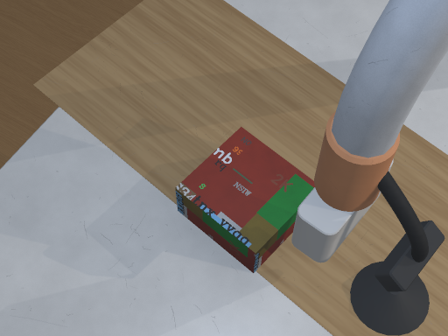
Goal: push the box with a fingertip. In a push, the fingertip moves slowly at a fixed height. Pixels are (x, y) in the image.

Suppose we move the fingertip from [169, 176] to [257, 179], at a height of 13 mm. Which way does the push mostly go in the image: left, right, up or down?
right

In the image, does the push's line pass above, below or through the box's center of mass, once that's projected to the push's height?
Above it

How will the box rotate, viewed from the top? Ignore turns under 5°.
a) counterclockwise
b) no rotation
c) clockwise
c
